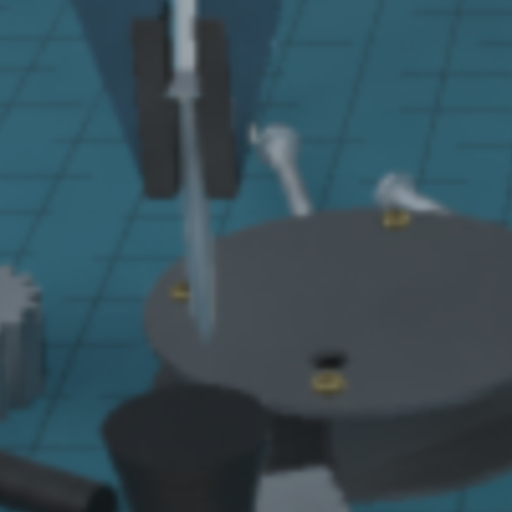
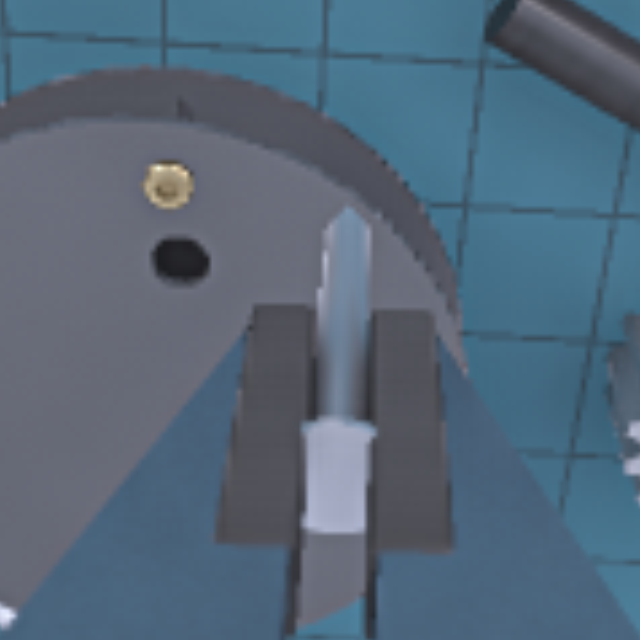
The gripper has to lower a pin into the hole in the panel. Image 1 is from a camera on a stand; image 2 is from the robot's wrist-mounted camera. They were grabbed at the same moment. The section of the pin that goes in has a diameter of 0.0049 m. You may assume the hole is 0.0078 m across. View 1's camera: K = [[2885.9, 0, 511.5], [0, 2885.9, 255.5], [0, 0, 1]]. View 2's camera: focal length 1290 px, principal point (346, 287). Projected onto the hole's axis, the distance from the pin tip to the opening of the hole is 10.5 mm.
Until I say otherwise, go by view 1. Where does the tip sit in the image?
(206, 344)
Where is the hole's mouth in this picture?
(330, 359)
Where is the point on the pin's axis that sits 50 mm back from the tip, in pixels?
(187, 101)
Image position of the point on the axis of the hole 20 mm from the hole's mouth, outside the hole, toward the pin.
(325, 266)
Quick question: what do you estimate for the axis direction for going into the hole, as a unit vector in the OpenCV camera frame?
[0.02, 0.90, 0.44]
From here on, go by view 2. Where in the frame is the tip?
(348, 208)
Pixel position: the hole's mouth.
(180, 262)
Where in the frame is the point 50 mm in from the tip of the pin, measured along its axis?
(337, 451)
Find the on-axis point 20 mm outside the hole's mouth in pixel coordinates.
(157, 343)
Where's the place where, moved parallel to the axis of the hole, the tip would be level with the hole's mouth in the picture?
(350, 172)
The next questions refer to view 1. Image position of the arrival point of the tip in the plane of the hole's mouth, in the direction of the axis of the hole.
(209, 393)
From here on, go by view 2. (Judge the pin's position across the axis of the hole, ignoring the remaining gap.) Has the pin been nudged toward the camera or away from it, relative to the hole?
Toward it
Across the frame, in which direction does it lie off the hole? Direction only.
right
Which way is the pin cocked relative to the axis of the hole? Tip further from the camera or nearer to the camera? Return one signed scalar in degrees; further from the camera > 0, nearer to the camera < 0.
2
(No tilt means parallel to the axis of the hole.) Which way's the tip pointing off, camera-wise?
Away from the camera.
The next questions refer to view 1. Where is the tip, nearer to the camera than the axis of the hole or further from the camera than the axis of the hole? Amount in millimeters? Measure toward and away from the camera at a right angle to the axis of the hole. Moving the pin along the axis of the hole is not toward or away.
Nearer, 11 mm
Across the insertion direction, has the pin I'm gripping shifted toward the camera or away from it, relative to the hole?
It has shifted toward the camera.
